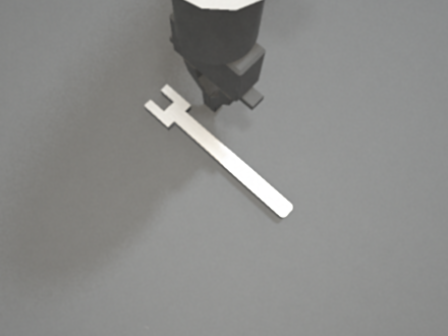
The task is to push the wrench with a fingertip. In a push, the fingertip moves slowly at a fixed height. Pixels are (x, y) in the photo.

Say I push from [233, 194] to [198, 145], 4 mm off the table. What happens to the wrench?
It slides along with almost no turn.
